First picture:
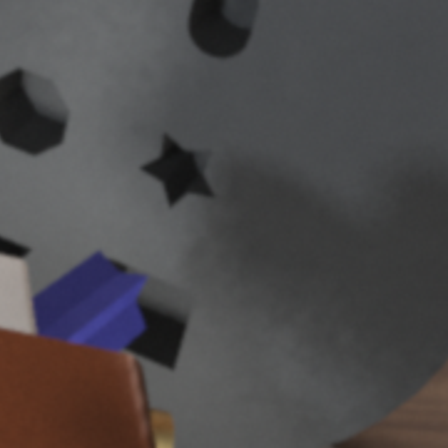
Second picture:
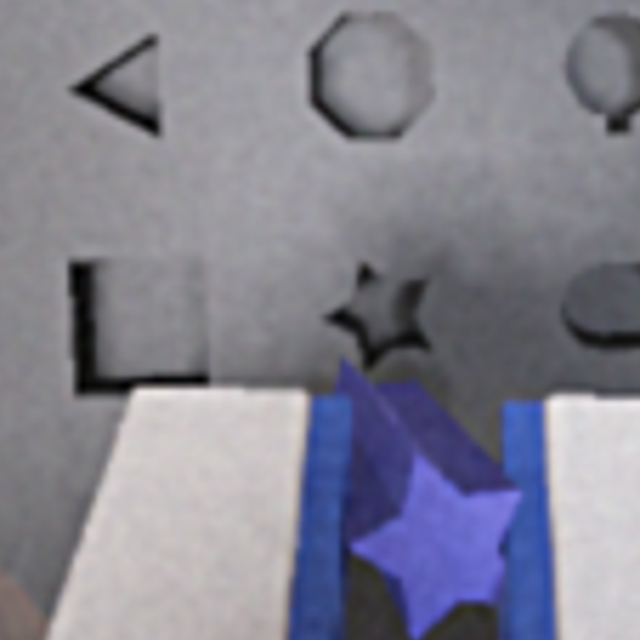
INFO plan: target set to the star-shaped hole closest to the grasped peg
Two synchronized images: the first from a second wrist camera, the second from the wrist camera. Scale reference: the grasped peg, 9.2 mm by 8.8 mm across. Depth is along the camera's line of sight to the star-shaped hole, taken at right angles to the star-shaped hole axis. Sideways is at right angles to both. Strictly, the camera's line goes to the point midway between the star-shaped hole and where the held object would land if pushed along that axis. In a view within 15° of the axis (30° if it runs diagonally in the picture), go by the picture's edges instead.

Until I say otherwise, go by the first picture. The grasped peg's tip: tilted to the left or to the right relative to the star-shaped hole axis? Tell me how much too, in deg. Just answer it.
6° right

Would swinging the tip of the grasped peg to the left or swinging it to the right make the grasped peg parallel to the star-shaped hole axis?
left

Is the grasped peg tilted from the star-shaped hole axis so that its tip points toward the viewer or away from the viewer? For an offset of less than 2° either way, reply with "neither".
away

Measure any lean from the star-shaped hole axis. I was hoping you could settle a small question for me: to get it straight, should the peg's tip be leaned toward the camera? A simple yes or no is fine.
Yes

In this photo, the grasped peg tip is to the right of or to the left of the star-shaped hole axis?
right

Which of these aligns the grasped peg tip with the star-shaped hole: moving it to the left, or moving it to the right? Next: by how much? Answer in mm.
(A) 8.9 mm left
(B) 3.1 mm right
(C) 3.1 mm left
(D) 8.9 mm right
C

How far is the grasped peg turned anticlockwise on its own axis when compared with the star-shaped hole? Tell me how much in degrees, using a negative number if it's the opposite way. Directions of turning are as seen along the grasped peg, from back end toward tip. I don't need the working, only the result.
-4
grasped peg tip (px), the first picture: [111, 294]
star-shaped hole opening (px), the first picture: [179, 171]
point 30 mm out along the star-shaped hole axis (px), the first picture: [82, 280]
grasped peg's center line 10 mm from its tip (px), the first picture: [72, 324]
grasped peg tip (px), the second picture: [360, 420]
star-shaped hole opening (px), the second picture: [381, 316]
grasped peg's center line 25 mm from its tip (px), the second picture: [394, 470]
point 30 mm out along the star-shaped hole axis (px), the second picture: [356, 370]
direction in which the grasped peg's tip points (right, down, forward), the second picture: [-0.12, 0.04, 0.99]
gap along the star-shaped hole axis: 30.8 mm
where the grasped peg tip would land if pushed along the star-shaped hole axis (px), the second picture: [386, 356]
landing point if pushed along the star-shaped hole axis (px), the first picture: [207, 180]

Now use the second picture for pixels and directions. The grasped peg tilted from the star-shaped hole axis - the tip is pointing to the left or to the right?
left
